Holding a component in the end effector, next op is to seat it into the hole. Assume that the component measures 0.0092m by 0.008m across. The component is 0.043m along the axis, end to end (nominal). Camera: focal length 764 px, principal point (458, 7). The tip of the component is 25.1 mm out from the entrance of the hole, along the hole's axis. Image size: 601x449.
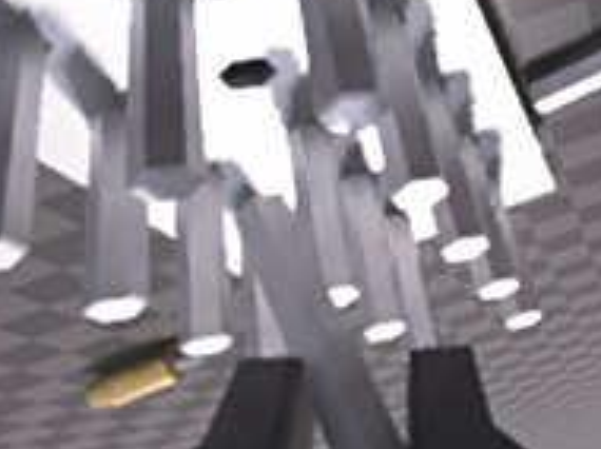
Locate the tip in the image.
(260, 209)
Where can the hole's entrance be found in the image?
(247, 74)
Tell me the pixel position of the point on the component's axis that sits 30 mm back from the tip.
(341, 389)
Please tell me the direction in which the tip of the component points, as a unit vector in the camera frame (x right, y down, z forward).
[-0.51, -0.60, 0.62]
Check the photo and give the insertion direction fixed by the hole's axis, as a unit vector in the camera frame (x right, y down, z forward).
[-0.26, -0.75, 0.61]
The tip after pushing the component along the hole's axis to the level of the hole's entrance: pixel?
(246, 77)
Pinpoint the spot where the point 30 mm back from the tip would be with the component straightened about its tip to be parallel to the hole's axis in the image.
(283, 423)
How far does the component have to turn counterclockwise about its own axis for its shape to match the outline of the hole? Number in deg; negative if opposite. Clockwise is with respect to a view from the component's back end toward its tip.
13.5
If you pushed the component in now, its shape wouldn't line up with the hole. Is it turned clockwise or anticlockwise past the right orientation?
It's turned clockwise past it.
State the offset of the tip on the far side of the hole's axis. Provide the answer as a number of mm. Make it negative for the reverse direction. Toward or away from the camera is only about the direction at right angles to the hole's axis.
0.7
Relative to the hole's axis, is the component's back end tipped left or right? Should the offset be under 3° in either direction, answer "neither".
right
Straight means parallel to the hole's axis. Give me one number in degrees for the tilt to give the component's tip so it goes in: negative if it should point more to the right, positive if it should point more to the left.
-14.5°
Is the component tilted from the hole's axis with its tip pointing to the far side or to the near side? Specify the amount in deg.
far side, 8.5°
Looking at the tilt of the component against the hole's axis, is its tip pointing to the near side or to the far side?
far side
